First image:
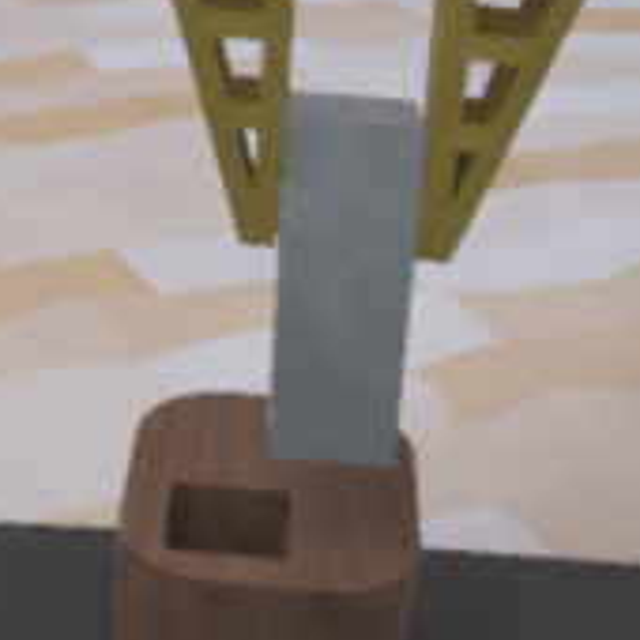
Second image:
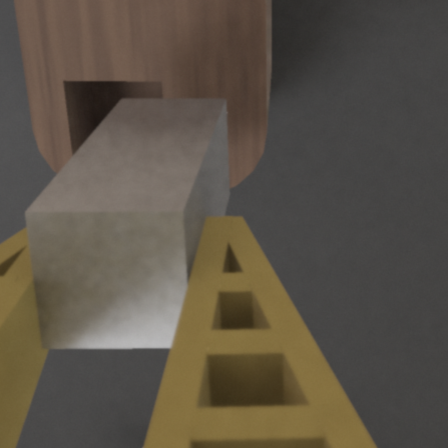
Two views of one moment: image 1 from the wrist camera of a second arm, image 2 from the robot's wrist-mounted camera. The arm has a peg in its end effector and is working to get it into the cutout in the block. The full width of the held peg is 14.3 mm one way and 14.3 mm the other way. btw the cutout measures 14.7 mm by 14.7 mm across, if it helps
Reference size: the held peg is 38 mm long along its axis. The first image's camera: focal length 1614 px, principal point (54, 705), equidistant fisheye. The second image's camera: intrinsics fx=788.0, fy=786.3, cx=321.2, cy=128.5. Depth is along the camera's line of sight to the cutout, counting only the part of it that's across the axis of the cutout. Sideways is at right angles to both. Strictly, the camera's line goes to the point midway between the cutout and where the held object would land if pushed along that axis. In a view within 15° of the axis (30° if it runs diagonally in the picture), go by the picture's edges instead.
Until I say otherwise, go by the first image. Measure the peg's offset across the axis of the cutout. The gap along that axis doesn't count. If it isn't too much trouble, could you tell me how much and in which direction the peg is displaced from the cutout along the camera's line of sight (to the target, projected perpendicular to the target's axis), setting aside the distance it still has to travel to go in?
2.1 mm away from the camera
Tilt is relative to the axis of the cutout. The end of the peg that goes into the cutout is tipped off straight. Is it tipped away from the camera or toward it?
toward
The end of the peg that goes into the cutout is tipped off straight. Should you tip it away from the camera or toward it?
away
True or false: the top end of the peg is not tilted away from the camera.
False
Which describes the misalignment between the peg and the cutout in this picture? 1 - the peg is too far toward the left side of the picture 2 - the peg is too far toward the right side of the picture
2
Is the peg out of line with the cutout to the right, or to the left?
right
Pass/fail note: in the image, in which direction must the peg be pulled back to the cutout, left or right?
Left
